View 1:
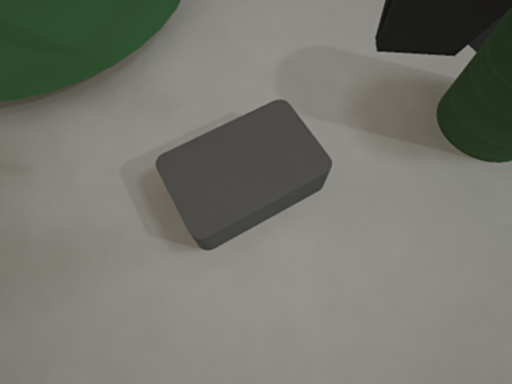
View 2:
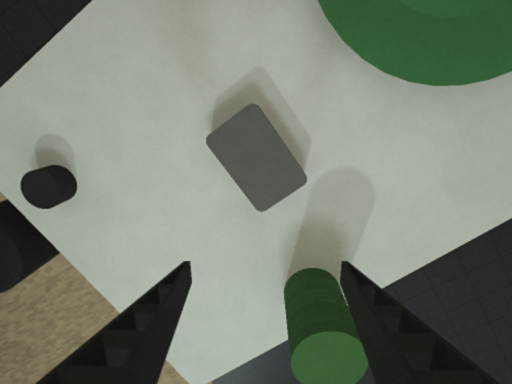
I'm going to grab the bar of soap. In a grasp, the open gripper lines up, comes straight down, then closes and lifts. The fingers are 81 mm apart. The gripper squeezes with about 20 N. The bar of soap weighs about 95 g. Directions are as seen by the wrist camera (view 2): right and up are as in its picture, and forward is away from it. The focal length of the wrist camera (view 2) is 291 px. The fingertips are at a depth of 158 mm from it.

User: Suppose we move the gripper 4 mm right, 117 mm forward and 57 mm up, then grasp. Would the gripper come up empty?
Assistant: No.

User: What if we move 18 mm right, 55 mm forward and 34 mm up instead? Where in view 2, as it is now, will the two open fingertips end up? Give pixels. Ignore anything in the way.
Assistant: (232, 204) and (343, 204)

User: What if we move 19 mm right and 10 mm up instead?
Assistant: (226, 254) and (376, 254)
